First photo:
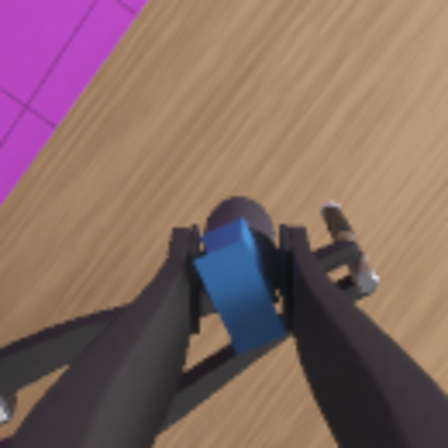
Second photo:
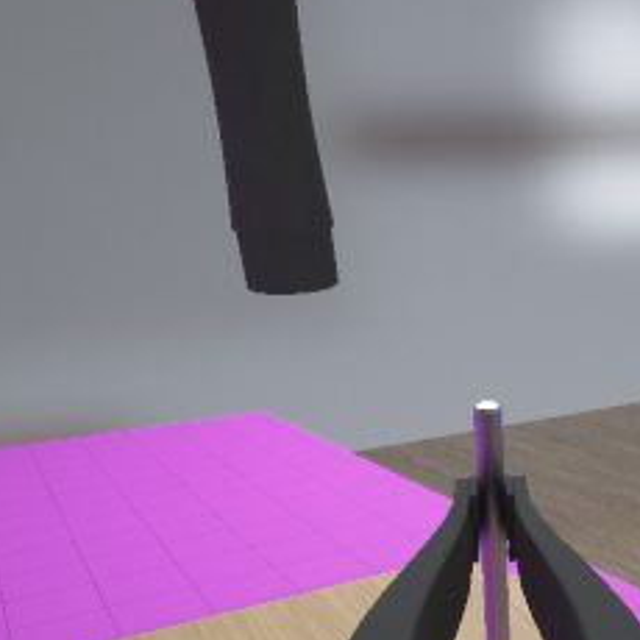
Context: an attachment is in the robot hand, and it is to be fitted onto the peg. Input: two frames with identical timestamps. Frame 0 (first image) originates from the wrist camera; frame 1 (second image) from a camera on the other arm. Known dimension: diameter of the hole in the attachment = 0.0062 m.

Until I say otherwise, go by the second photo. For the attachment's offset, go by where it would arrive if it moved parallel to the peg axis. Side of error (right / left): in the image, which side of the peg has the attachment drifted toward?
Left
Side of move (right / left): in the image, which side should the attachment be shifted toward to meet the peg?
Right
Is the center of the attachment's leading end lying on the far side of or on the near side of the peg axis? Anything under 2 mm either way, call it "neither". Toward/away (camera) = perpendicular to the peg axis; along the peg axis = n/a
Near side
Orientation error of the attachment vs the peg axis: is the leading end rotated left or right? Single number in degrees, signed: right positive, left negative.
0
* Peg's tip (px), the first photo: [367, 282]
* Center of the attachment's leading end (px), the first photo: [239, 228]
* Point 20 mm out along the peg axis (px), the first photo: [376, 301]
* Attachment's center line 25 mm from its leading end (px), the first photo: [239, 248]
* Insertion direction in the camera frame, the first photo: [-0.05, -0.31, 0.95]
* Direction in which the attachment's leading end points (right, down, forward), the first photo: [-0.07, -0.29, 0.95]
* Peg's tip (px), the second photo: [487, 405]
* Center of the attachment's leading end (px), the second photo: [293, 285]
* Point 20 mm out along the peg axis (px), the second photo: [482, 300]
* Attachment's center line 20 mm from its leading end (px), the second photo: [268, 135]
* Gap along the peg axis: 27.6 mm
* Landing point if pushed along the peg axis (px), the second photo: [321, 453]
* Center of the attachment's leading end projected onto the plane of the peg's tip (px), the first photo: [240, 209]
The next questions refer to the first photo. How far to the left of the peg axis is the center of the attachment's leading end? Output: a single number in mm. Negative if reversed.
+30.7
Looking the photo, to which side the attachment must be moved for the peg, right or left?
Right
